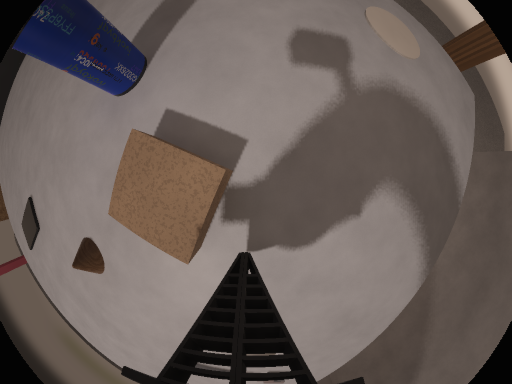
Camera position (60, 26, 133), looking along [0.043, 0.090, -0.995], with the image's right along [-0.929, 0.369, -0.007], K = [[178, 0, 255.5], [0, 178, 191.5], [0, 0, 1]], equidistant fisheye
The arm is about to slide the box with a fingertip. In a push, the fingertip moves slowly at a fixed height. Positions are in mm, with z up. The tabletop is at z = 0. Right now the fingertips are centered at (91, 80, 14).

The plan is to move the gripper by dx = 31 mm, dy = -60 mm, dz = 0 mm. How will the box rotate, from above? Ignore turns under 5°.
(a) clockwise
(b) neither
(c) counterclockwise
b

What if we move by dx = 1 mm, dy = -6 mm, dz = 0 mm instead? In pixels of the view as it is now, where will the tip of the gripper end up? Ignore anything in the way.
(241, 253)
